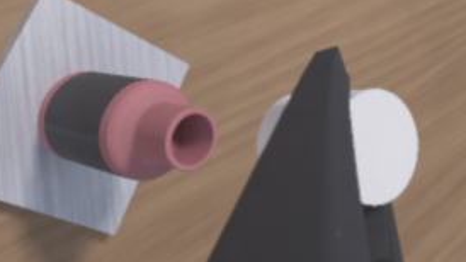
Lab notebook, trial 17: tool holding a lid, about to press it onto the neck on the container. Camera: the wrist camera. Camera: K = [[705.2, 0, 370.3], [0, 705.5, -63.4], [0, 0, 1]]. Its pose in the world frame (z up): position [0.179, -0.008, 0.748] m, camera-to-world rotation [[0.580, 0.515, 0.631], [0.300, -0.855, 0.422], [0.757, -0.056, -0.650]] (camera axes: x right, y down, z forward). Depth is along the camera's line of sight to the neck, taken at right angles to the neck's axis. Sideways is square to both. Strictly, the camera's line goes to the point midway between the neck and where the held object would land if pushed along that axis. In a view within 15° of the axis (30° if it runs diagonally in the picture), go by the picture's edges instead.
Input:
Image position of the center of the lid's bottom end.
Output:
(298, 142)

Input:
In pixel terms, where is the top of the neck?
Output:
(192, 139)

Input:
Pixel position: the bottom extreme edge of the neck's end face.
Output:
(184, 171)

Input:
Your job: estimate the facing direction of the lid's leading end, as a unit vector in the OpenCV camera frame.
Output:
[-0.64, 0.20, 0.74]

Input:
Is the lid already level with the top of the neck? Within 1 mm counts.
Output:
no

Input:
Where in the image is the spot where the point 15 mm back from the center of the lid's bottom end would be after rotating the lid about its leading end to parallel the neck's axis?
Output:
(352, 153)

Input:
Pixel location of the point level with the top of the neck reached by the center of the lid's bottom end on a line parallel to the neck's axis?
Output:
(185, 121)

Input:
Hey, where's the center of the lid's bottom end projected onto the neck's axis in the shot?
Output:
(305, 164)

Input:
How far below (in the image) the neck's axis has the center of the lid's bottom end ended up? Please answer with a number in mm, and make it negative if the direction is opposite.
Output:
-4

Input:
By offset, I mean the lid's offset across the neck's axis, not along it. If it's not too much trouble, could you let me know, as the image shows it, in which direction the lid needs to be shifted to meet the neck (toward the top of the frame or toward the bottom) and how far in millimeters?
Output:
Toward the bottom of the frame, 4 mm

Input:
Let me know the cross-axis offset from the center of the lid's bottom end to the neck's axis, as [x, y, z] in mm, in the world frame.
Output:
[4.2, -3.1, 0.0]

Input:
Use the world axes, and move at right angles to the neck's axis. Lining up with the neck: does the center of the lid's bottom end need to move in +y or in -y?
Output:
-y

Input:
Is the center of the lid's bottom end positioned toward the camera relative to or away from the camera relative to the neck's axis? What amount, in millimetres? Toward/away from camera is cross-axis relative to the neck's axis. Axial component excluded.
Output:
4 mm toward

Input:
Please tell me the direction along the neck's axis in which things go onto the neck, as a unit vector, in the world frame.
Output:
[0.00, 0.00, -1.00]

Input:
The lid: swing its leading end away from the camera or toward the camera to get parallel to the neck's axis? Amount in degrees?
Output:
11 degrees toward

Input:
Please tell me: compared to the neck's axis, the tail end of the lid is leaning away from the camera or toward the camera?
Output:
toward

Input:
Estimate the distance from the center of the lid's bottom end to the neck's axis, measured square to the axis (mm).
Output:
5
